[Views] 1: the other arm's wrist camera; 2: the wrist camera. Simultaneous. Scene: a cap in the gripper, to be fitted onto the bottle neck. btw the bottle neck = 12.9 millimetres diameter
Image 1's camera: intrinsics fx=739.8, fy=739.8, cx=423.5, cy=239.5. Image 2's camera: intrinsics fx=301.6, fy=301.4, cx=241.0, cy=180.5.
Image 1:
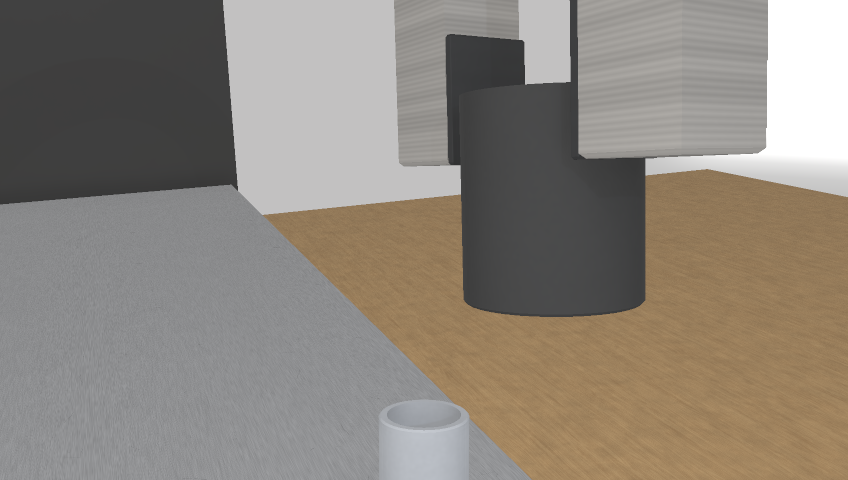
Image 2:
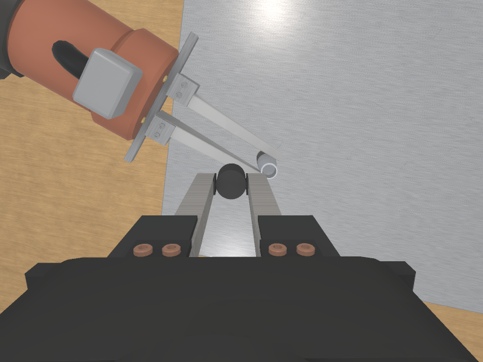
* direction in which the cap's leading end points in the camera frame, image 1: [0.03, 1.00, 0.09]
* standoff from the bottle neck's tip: 21 mm
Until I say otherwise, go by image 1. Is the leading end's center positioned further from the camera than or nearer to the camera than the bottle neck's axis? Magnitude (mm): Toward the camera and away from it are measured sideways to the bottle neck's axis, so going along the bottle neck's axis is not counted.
23 mm nearer
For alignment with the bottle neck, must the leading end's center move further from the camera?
yes
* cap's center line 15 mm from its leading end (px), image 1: (550, 158)
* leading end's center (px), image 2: (231, 176)
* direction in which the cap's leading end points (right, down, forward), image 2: [-0.02, -0.25, 0.97]
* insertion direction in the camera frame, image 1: [0.00, 0.99, 0.12]
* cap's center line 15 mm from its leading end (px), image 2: (231, 182)
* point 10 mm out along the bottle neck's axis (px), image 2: (270, 174)
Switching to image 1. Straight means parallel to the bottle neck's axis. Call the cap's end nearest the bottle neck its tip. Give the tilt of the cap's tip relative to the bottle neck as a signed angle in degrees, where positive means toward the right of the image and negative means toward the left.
+1.7°
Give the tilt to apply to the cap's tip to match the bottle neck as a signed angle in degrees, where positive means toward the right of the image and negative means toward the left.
-1.7°
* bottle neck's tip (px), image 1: (423, 414)
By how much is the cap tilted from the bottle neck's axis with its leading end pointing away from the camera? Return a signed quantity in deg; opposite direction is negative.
-1.4
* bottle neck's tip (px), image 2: (269, 171)
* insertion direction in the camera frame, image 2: [0.02, -0.26, 0.97]
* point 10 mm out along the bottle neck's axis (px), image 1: (423, 345)
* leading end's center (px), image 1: (552, 300)
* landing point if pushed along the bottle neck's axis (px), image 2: (233, 169)
